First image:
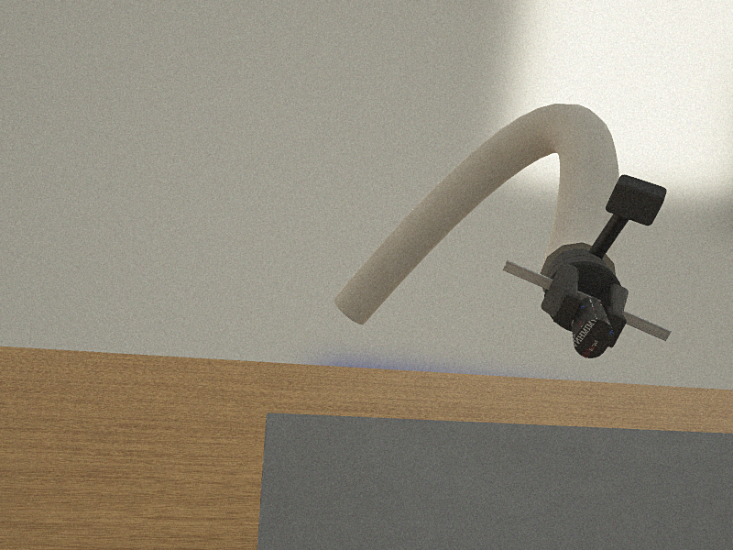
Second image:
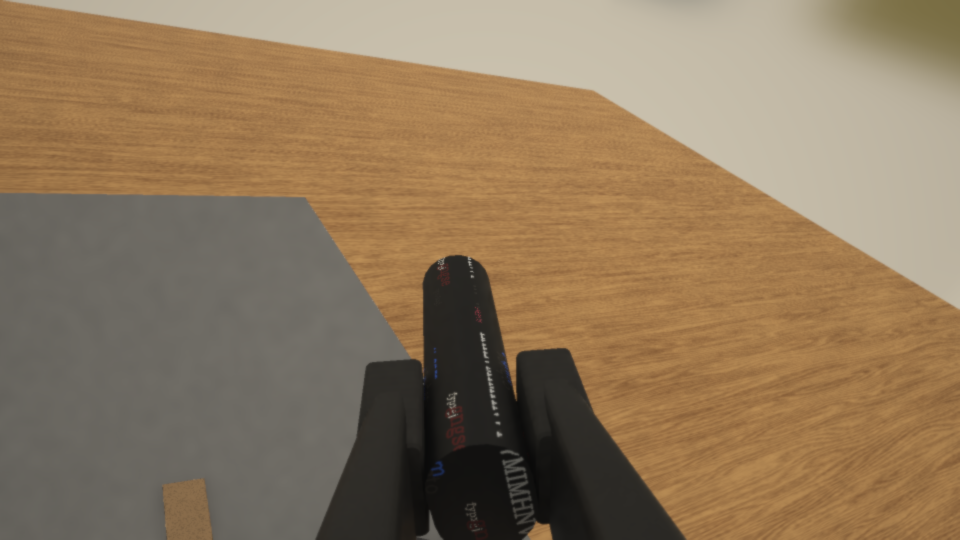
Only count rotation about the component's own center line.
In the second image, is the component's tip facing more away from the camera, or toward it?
Away
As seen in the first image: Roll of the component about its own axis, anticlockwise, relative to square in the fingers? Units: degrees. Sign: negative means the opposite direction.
-9
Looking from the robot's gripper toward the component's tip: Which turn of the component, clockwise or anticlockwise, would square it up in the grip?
Clockwise
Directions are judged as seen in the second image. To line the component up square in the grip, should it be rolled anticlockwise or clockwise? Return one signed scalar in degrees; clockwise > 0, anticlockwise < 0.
9
